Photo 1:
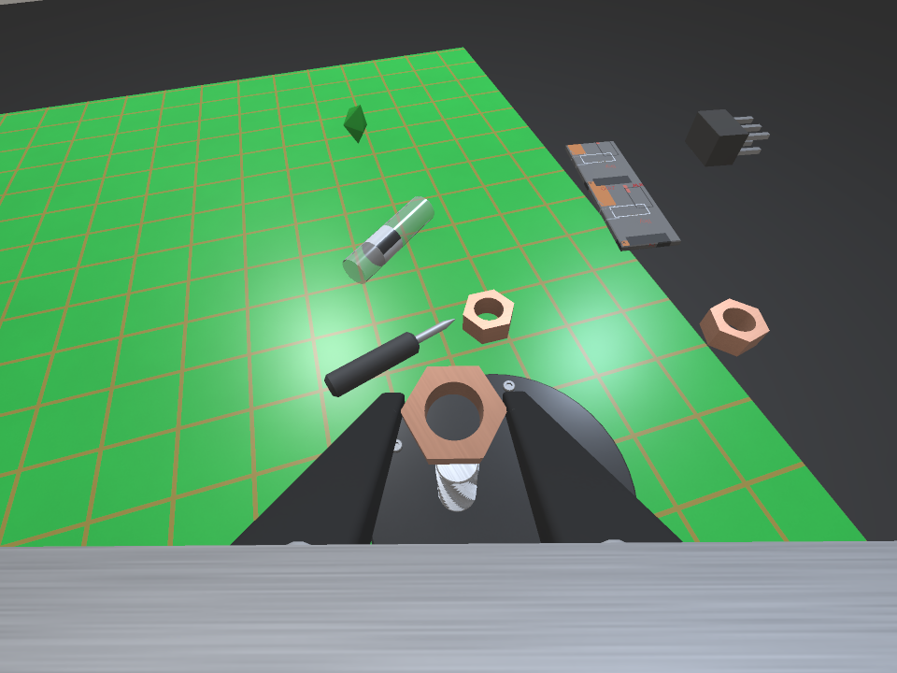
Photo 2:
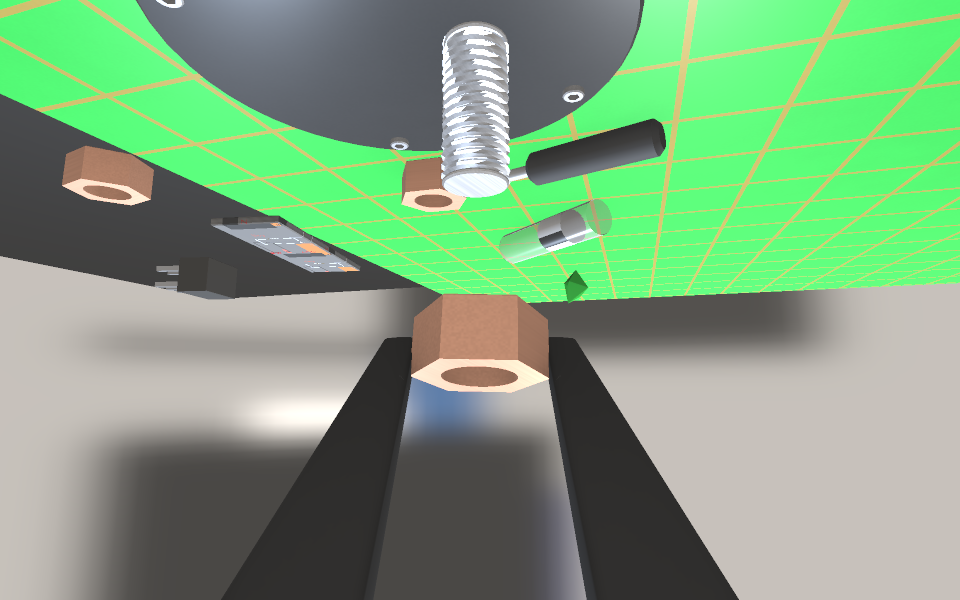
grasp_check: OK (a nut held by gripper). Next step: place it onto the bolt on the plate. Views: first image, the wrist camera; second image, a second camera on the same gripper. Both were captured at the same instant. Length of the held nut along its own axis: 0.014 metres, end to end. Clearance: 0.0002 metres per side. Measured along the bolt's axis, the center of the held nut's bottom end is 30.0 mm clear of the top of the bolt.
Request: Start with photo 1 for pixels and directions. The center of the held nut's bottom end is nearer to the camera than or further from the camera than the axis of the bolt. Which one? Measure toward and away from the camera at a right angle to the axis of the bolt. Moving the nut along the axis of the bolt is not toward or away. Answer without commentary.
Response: Further

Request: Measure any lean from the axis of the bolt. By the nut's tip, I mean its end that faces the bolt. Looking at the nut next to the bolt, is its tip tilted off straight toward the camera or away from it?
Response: Its tip is tilted off away from the camera.

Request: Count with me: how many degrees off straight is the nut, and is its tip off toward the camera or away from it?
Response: 14 degrees, away from the camera.

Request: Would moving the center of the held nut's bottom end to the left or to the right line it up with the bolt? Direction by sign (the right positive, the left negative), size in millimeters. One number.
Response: 1

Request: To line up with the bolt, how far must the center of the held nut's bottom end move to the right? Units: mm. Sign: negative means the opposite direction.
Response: 1

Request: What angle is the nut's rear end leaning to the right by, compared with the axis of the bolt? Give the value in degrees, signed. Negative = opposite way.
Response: 1
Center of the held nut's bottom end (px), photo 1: (453, 420)
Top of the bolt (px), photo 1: (457, 461)
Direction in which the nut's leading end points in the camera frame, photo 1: [-0.01, 0.38, 0.92]
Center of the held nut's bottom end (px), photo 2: (480, 317)
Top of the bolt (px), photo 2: (475, 186)
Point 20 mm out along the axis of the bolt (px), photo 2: (475, 271)
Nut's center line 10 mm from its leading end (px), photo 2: (479, 360)
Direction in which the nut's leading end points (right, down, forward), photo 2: [0.02, -0.92, 0.40]
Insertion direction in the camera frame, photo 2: [0.00, -0.99, 0.16]
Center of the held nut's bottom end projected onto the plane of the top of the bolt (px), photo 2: (480, 188)
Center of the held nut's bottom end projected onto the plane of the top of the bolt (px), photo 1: (453, 457)
